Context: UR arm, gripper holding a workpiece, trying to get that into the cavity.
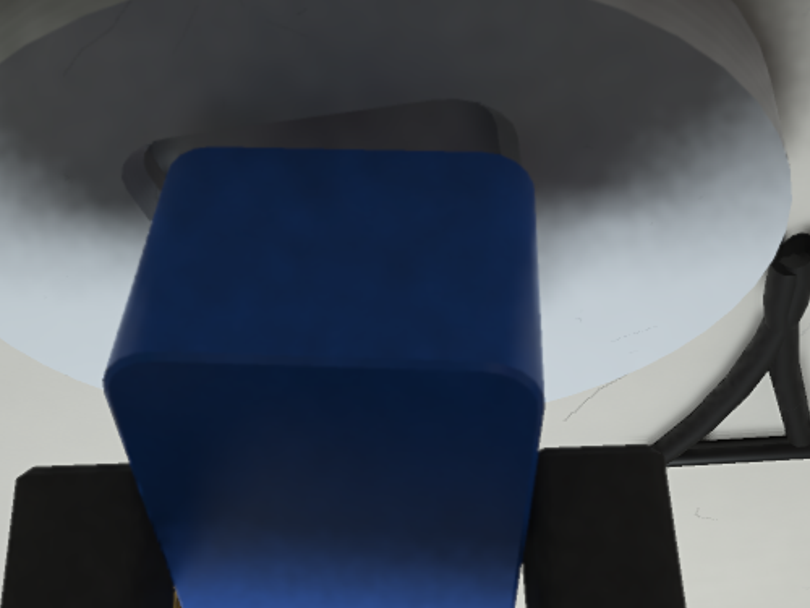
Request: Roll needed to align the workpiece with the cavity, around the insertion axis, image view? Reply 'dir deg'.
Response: ccw 9
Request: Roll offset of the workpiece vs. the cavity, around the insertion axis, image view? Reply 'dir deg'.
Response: cw 9
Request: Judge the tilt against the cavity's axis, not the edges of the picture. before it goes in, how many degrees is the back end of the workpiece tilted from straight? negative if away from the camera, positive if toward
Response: +17°
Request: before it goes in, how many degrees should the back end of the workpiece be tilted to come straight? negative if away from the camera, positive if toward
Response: -17°
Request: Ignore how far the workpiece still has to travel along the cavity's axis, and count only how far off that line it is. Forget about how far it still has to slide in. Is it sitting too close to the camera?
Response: Yes
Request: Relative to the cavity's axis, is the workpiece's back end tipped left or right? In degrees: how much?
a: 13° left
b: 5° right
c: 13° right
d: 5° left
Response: d
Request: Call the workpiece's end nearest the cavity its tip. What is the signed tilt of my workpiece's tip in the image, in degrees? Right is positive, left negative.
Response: 5°
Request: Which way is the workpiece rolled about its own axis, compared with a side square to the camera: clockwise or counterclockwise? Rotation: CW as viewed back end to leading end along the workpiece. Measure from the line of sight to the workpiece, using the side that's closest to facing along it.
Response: counterclockwise
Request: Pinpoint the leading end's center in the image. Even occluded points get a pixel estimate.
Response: [359, 350]
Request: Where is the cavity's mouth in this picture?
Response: [363, 276]
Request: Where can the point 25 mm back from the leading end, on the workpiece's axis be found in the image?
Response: [340, 538]
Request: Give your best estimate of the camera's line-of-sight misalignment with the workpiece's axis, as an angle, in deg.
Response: 48°
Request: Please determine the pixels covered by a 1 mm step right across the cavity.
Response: 8.3
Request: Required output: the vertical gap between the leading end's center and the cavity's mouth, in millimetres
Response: 11.4 mm
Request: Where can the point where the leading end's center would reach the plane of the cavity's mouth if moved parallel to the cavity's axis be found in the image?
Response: [357, 263]
